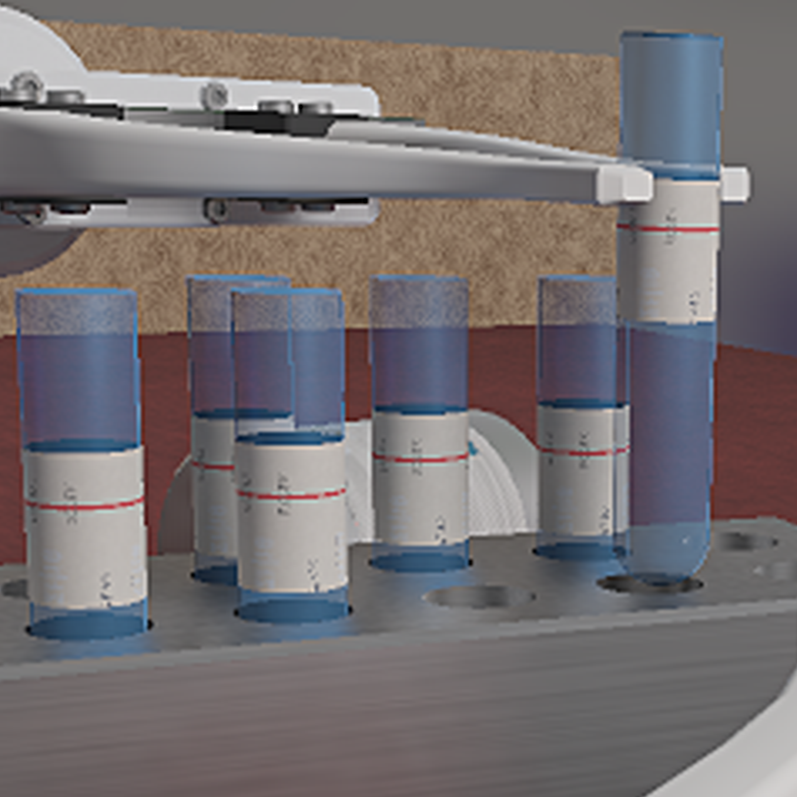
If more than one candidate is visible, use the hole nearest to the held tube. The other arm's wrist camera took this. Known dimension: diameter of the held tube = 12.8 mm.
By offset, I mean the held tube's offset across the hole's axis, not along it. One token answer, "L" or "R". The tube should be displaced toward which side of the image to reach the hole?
L

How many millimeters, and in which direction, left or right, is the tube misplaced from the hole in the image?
1.3 mm, right
